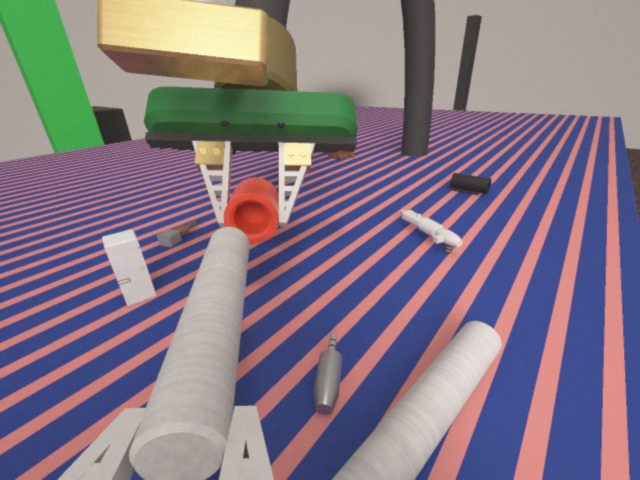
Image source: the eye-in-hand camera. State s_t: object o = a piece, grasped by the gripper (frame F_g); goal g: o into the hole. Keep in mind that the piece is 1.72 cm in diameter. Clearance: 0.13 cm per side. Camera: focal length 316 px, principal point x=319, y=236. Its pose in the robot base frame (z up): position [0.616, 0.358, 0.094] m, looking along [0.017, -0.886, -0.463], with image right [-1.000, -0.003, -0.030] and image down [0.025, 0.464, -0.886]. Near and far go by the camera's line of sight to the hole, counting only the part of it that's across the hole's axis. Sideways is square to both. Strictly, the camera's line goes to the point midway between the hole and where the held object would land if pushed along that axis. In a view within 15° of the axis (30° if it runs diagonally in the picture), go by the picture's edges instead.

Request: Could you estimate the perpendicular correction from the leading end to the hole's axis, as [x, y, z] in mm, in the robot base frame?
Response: [-5.9, -0.5, -3.0]
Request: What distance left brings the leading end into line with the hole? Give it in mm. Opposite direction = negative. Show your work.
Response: Leading end at x=230, y=243, hole at x=251, y=219
Gap along the axis ≈ 36.2 mm
Pushed straight in, it lands at x=240, y=215
Its miss has a component of 12.1 px left
Scale that way ≈ 1.84 px/mm
Offset = 12.1 / 1.84 = 6.6 mm
Final answer: -6.6
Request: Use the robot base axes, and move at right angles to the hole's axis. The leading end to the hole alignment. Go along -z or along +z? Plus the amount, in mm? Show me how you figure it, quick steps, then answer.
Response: Move right ≈ 6.6 mm, along [-0.92, -0.08, -0.39]
Move farther from the camera ≈ 0.5 mm, along [0.38, 0.09, -0.92]
z: 6.6 × -0.39 + 0.5 × -0.92 = -3.0 mm
Final answer: 3.0 mm -z
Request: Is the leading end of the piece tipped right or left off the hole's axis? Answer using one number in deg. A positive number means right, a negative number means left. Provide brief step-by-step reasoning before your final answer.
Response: Leading end at x=230, y=243
50 mm back along its center line: x=214, y=311
If it were straight, that would be at x=205, y=314
The difference has a component of 7.8 px right
At about 3.36 px/mm, that's 7.8 / 3.36 = 2.3 mm
Its rear end leans asin(2.3 / 50) = 3° that way, so its leading end points left
Final answer: -3
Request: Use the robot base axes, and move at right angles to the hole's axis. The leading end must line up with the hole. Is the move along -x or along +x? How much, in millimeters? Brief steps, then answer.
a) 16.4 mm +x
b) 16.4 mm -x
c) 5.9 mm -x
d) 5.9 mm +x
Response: Move right ≈ 6.6 mm, along [-0.92, -0.08, -0.39]
Move farther from the camera ≈ 0.5 mm, along [0.38, 0.09, -0.92]
x: 6.6 × -0.92 + 0.5 × 0.38 = -5.9 mm
Final answer: c
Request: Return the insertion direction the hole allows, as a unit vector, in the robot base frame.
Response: [0.11, -0.99, -0.05]
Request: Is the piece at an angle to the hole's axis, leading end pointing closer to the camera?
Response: No
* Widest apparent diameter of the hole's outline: 36 px
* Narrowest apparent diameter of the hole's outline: 33 px
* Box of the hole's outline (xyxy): [233, 202, 269, 235]
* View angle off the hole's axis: 22°
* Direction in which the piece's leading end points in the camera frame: [-0.16, -0.39, 0.90]
